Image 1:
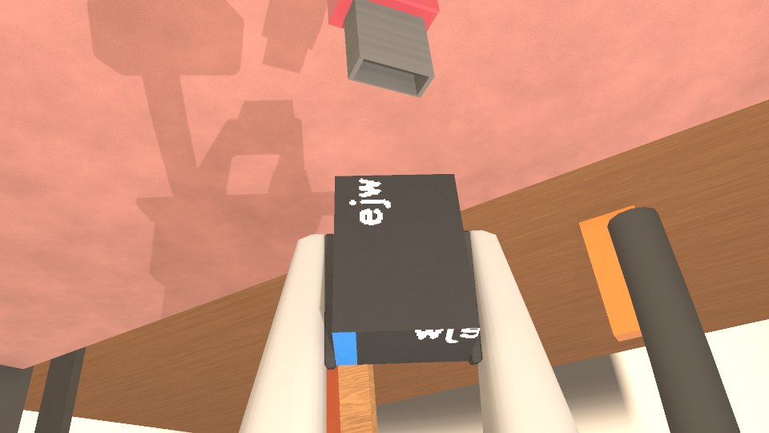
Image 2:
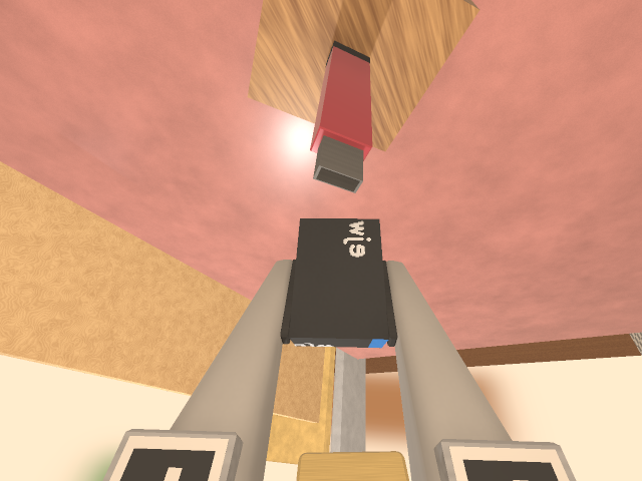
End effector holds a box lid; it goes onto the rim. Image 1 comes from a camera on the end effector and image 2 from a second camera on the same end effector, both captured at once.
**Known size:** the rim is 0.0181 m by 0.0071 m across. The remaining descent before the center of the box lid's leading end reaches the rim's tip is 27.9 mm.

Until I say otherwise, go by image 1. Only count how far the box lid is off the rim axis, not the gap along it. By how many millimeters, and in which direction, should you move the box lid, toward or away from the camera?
4 mm toward the camera
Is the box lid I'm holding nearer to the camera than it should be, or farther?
It's farther than it should be.
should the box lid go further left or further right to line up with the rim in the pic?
further right
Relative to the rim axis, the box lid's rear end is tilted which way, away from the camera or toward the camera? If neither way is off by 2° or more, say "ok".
Toward
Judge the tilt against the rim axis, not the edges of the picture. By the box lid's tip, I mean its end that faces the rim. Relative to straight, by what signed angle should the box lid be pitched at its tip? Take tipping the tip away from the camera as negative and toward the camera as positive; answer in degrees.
+8°
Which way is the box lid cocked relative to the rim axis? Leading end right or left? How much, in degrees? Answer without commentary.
Right, 2°
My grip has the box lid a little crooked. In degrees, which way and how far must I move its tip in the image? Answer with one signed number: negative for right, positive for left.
2°
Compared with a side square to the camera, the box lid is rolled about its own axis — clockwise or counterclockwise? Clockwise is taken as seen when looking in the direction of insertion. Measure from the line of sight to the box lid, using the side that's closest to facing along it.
Clockwise
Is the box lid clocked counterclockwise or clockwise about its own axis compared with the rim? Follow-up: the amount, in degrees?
Counterclockwise, 22°
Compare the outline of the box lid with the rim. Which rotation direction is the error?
Counterclockwise
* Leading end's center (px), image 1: (393, 194)
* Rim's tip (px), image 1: (391, 78)
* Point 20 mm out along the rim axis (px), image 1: (400, 149)
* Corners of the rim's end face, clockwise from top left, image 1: (359, 56), (434, 76), (420, 97), (347, 79)
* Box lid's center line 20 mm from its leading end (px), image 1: (399, 278)
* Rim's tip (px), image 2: (338, 180)
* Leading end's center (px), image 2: (339, 228)
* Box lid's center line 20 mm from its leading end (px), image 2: (338, 290)
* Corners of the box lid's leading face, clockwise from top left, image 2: (299, 217), (379, 218), (374, 238), (304, 238)
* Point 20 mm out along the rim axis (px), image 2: (334, 219)
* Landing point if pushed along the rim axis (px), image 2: (343, 170)
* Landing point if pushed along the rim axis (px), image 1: (382, 93)
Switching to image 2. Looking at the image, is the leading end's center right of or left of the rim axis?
Right
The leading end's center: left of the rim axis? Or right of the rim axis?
Right
